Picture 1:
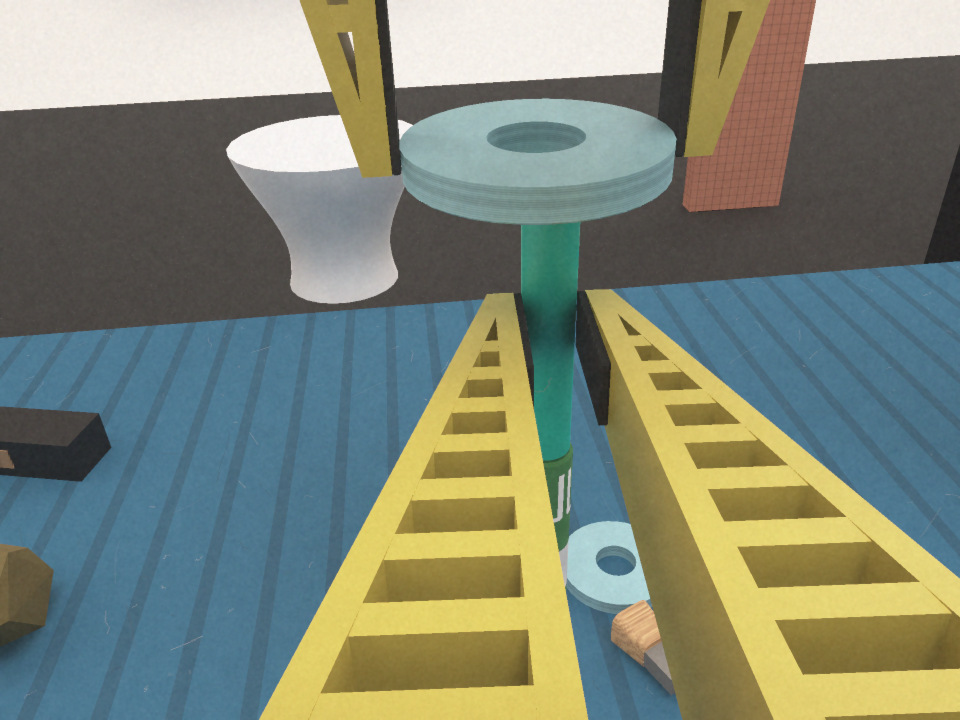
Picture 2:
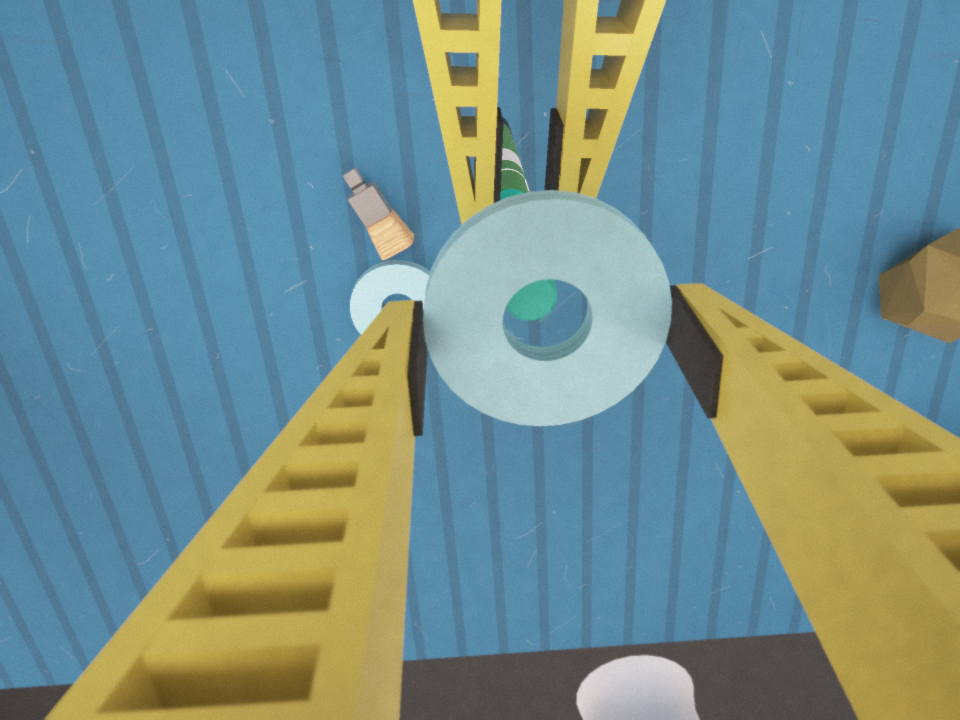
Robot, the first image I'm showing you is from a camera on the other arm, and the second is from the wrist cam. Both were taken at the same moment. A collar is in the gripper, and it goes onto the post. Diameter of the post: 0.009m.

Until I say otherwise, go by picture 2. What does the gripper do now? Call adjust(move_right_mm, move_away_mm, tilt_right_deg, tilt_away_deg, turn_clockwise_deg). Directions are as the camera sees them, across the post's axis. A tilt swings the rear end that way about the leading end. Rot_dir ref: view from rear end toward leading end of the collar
adjust(-1.8, -1.8, 0, 0, 0)

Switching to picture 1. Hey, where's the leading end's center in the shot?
(535, 171)

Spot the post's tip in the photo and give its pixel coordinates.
(551, 182)

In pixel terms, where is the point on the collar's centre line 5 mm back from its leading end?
(536, 137)

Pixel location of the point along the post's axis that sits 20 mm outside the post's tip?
(554, 37)

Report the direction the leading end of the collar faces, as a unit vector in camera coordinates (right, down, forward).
[0.03, 0.83, 0.56]

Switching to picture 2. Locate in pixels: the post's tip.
(530, 297)

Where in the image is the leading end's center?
(544, 308)

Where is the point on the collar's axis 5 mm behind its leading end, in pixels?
(547, 320)

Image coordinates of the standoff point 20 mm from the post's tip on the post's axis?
(542, 353)

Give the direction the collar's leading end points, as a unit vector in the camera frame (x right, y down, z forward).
[-0.03, -0.47, 0.88]

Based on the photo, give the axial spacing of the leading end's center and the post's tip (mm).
1 mm

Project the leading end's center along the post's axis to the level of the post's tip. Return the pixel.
(543, 304)

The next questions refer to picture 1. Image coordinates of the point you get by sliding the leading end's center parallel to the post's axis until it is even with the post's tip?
(535, 179)

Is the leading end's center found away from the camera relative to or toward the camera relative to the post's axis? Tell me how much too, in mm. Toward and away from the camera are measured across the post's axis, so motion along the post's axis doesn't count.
Away, 1 mm
